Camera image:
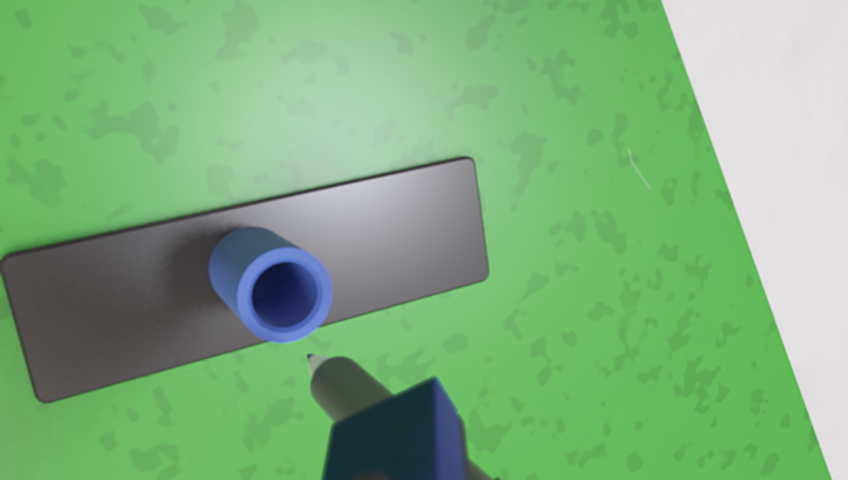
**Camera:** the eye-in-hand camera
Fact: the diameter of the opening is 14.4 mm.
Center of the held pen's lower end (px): (309, 355)
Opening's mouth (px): (286, 295)
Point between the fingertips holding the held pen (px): (429, 472)
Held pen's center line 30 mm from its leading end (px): (359, 404)
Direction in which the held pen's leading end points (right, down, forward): [-0.41, -0.16, 0.90]

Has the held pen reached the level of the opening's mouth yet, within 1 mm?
No
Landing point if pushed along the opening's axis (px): (297, 344)
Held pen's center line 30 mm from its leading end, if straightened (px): (359, 404)

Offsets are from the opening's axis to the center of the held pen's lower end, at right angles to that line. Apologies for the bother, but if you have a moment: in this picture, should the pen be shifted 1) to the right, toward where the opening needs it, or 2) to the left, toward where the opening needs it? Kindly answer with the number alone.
2

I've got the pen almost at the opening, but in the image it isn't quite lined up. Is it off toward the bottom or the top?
bottom
